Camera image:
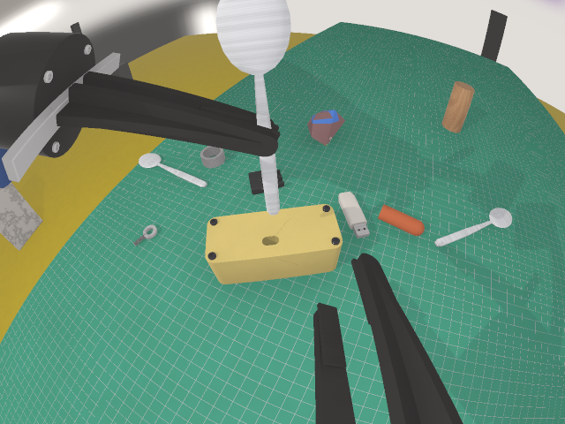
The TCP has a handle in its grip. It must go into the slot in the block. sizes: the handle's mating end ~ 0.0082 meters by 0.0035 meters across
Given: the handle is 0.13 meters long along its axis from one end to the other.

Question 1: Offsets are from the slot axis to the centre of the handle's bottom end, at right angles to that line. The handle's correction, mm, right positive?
-5 mm
